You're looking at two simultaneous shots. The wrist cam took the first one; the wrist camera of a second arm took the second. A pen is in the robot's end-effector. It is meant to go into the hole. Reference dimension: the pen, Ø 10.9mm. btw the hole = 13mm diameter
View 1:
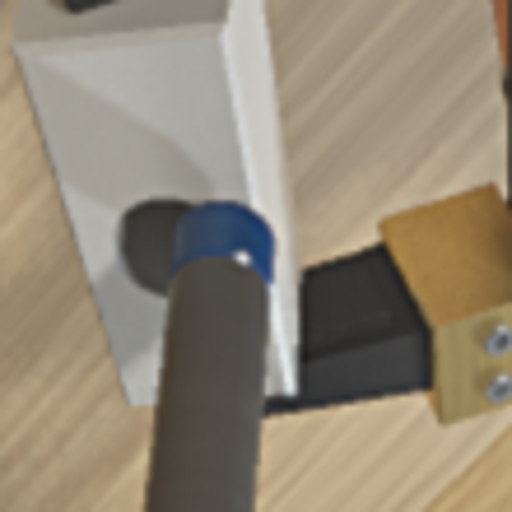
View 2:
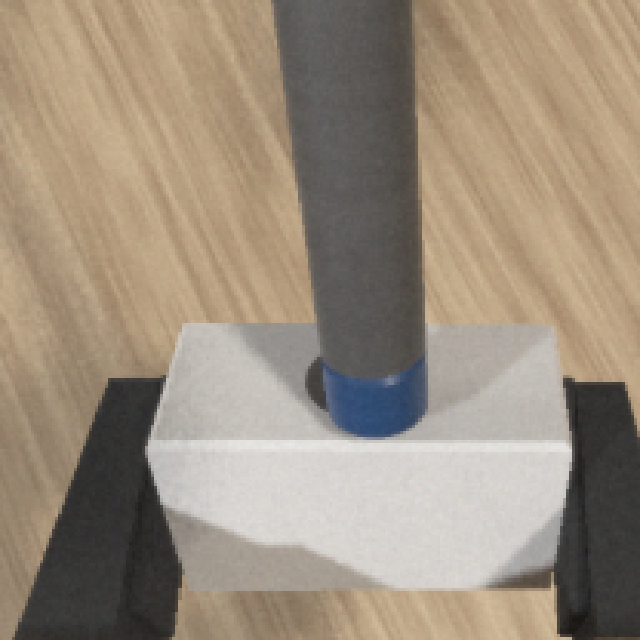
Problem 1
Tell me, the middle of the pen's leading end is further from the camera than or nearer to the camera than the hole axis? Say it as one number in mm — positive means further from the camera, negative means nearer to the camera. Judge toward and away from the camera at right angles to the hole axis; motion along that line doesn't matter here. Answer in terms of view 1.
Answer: -4
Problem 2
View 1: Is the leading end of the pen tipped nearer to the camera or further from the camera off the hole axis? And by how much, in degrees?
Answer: nearer, 2°
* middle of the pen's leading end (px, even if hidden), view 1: (226, 236)
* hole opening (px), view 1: (170, 249)
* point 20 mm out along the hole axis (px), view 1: (157, 382)
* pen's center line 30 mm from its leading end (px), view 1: (205, 453)
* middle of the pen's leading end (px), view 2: (378, 409)
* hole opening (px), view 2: (361, 378)
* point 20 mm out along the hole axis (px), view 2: (351, 233)
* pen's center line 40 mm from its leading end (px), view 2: (346, 45)
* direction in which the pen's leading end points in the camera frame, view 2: [0.00, 0.73, 0.69]
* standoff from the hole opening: 2 mm
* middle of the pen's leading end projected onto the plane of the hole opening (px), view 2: (379, 420)
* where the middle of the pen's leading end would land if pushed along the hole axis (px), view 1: (227, 225)
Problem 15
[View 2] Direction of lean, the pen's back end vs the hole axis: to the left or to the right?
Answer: left
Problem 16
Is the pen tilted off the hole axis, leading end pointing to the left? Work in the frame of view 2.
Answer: no
